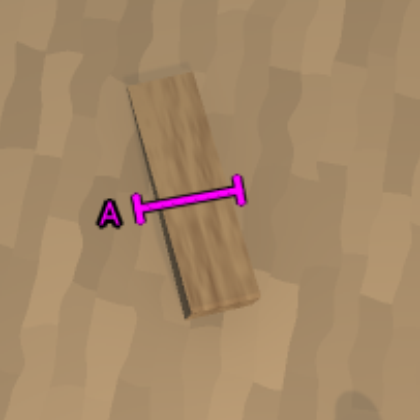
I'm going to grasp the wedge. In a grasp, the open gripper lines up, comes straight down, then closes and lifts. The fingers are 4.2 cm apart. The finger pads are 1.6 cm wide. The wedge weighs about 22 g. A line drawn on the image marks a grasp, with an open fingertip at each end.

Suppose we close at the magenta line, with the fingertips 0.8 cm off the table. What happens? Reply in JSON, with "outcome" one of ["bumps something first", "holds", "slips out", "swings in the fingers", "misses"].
{"outcome": "holds"}
